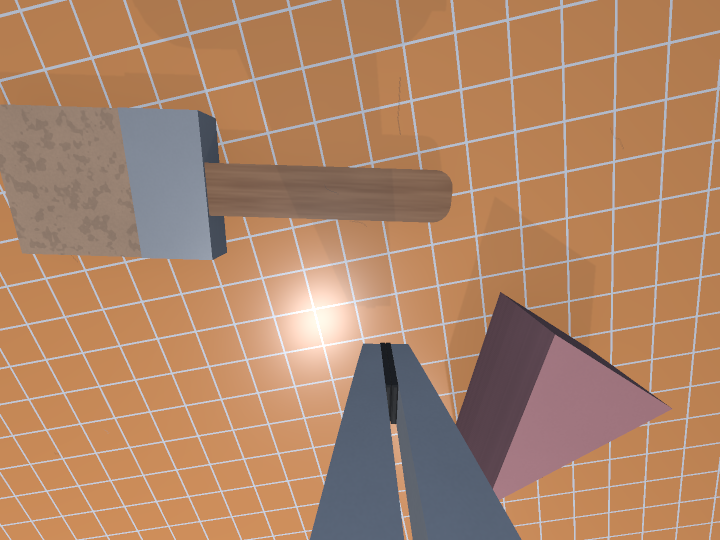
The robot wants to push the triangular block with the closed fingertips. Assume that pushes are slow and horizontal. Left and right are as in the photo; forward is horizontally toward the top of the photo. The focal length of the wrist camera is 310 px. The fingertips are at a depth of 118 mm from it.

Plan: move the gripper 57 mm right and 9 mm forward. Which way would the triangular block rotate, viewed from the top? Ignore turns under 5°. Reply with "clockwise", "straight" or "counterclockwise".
clockwise

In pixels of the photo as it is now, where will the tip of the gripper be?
(537, 337)

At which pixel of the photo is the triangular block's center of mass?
(536, 385)

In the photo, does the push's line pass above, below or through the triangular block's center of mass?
Above it

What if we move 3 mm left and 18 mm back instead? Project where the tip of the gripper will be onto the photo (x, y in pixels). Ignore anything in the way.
(374, 399)
